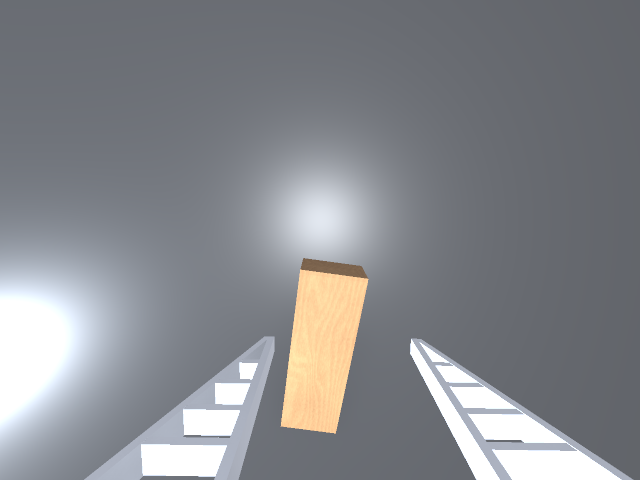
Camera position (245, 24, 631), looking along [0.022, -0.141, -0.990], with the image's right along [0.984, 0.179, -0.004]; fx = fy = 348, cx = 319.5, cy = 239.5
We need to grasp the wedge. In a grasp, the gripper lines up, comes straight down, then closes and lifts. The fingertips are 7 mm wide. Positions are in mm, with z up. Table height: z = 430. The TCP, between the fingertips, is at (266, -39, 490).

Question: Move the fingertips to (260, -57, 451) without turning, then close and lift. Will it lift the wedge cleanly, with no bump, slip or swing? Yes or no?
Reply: No
